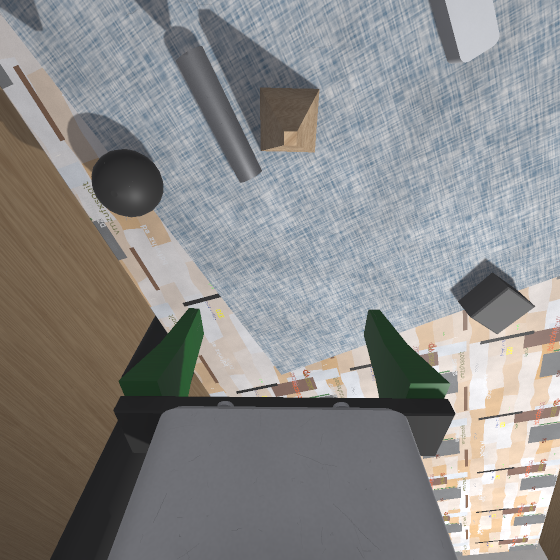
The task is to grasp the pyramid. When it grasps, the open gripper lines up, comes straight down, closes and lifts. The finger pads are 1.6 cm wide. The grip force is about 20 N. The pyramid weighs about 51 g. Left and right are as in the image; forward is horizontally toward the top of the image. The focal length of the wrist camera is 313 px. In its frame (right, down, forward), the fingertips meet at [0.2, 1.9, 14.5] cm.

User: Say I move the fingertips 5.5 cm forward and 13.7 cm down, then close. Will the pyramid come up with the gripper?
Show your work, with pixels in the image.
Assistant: Open fingertips: [233, 143] and [336, 143]
Their height above the table: 4.7 cm
Way in: clear.
The fingers overlap it by 4.7 cm from their tips.
Width at the pads: 2.8 cm
Once gripped, the pads press on it about 10° from head-on.
Weight: about 51 g
Center of mass: [289, 125], 0.8 cm horizontally from the middle of where it's gripped
The pads can hold that.
Answer: Yes.
